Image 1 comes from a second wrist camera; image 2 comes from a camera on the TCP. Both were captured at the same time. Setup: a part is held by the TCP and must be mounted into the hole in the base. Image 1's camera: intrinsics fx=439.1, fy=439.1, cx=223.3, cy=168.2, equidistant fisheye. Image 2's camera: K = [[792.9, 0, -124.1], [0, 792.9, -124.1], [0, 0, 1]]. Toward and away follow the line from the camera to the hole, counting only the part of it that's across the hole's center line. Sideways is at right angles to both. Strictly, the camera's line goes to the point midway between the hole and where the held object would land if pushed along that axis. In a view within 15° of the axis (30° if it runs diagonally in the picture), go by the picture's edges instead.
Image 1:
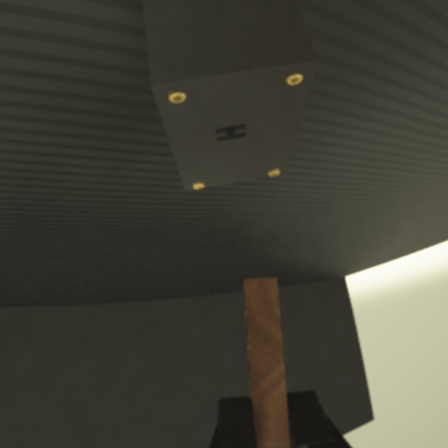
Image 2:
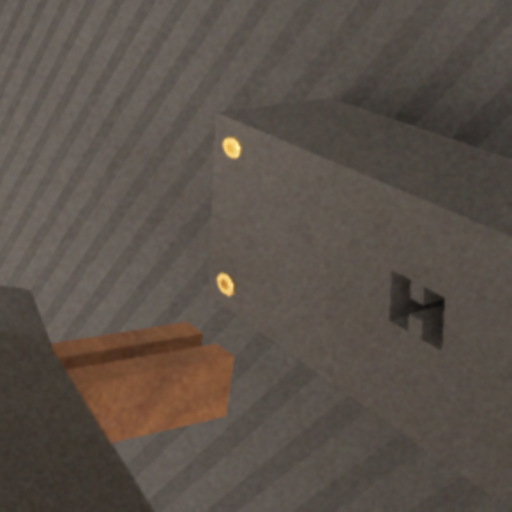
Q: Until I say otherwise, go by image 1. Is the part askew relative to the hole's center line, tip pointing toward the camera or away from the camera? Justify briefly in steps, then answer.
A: If it were straight, the part would be seen about 84° from end-on
It's seen about 80° from end-on
Its tail end leans 84 - 80 = 4° toward the camera, so its tip points away from the camera
Answer: Away
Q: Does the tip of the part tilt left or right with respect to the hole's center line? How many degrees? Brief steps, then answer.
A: Tip at (259, 280)
30 mm back along its center line: (267, 392)
If it were straight, that would be at (280, 390)
The difference has a component of 12.6 px left
At about 3.9 px/mm, that's 12.6 / 3.9 = 3.2 mm
Its tail end leans asin(3.2 / 30) = 6° that way, so its tip points right
Answer: 6° right
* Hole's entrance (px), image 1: (230, 133)
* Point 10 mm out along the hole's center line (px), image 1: (236, 163)
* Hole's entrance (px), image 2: (416, 309)
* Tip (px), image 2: (207, 367)
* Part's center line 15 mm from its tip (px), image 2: (127, 382)
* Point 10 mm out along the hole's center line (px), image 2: (373, 321)
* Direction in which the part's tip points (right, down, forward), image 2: [0.90, 0.12, 0.42]
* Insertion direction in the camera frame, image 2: [0.93, 0.01, 0.37]
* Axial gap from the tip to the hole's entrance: 44.1 mm
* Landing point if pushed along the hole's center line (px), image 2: (416, 309)
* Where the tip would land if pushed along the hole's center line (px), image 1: (230, 133)
